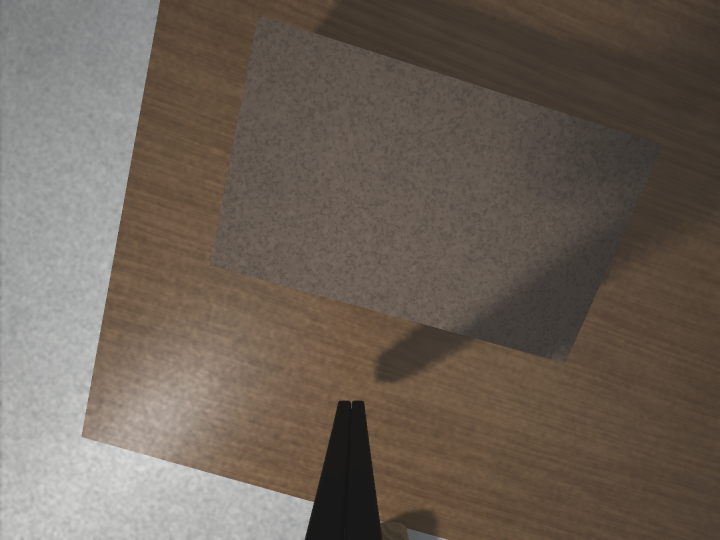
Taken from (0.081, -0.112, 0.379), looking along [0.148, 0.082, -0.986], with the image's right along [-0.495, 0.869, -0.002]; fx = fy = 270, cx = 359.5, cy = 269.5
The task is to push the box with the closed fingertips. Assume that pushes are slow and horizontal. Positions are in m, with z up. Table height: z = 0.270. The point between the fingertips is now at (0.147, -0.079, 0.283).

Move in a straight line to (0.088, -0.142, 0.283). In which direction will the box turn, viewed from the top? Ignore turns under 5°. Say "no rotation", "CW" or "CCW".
CW

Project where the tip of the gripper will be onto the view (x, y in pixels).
(274, 197)

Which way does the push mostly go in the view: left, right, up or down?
up

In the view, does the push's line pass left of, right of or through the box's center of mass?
Left of it
